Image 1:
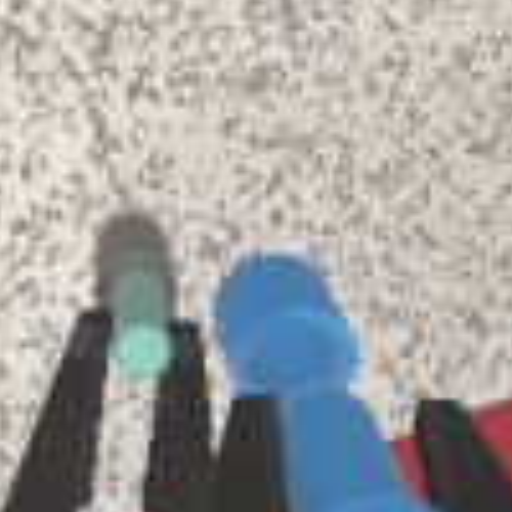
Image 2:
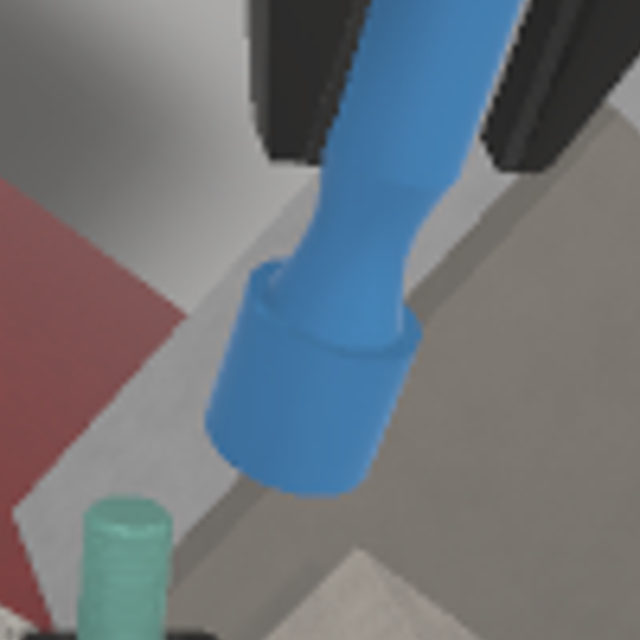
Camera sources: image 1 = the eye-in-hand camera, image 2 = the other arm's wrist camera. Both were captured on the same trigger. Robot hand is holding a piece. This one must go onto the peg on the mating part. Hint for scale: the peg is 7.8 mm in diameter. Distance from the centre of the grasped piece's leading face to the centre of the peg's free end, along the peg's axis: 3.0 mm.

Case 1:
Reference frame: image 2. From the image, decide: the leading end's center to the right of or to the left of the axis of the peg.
right
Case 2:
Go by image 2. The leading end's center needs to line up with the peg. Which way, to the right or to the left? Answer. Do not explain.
left
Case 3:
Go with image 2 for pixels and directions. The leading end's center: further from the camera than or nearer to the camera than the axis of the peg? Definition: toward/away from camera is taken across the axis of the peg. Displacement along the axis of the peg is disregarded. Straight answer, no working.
further
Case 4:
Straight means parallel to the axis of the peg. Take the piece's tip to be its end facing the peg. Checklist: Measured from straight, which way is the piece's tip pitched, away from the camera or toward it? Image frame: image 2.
The tip is pitched 13° away from the camera.
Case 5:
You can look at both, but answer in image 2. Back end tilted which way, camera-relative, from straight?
Toward the camera.
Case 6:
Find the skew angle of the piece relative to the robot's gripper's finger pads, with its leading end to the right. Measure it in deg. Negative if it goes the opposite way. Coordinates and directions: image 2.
-6
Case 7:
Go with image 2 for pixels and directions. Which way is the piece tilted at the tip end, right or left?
Left
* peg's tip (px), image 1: [142, 352]
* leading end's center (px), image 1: [270, 307]
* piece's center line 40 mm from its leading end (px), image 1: [342, 482]
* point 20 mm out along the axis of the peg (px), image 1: [146, 393]
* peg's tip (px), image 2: [129, 510]
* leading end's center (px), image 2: [286, 442]
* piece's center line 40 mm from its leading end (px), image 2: [423, 51]
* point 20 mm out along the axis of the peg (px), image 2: [147, 288]
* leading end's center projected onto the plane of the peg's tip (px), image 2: [282, 473]
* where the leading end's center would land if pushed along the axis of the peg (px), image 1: [268, 302]
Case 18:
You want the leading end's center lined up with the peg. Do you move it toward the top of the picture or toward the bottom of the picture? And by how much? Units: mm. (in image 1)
down, 6.9 mm
